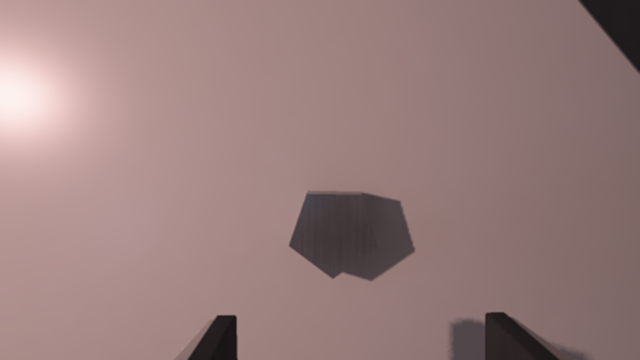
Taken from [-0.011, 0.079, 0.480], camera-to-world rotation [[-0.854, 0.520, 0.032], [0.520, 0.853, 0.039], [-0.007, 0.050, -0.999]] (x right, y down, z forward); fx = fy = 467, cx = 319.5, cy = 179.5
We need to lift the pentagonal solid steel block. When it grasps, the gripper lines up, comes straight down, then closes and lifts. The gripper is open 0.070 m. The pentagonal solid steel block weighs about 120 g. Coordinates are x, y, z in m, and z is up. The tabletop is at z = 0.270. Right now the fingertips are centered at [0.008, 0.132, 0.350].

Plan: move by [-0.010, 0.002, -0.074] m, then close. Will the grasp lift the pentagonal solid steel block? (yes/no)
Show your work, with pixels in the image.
Open fingertips: [289, 274] and [447, 272]
Their height above the table: 0.006 m
Way in: clear.
The fingers overlap it by 0.011 m from their tips.
They only catch its edge, so the first finger pushes it aside.
Answer: no

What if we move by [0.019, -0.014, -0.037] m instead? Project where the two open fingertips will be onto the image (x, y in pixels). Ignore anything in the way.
[192, 302] and [384, 300]

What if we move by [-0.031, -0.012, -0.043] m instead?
[313, 234] and [500, 232]

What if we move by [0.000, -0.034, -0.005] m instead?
[179, 246] and [418, 244]
